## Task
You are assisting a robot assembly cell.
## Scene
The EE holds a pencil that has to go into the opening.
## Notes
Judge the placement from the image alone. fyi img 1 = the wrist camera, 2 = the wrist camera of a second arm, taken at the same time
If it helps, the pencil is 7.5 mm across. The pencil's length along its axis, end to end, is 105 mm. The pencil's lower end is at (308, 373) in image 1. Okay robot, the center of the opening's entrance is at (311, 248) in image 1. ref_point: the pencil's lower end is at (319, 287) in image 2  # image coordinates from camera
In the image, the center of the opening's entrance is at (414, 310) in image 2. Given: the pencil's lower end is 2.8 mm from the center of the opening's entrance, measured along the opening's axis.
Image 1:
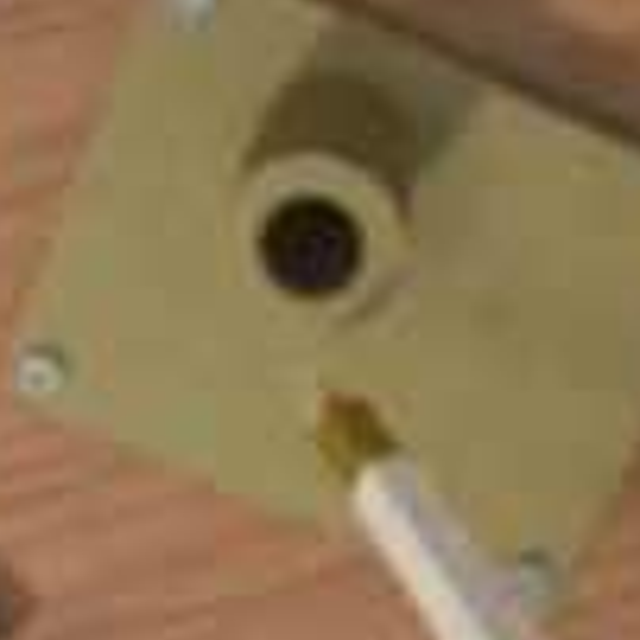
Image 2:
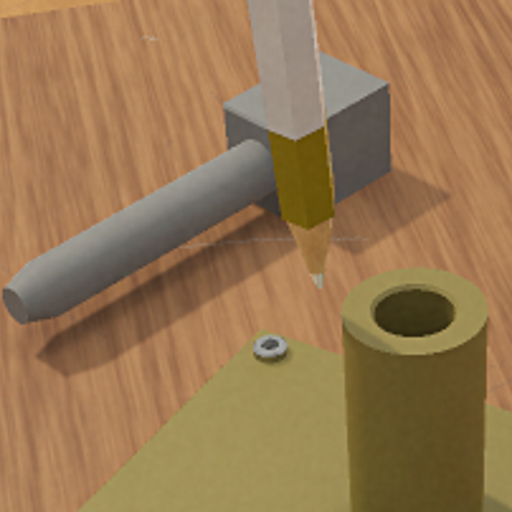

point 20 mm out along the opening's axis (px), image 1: (295, 312)
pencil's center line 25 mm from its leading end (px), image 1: (370, 463)
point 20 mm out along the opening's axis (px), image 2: (413, 174)
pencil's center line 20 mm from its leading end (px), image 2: (305, 184)
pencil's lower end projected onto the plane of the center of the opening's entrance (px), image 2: (320, 304)
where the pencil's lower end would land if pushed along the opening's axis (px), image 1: (310, 364)
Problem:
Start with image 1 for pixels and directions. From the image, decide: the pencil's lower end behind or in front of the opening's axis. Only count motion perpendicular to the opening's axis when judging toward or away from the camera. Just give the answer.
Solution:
behind
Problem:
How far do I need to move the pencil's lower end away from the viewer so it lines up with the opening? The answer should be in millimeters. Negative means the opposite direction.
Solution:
-12.2
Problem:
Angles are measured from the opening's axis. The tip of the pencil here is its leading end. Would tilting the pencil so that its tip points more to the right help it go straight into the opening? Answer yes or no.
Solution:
yes
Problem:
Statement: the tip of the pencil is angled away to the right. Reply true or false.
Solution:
false
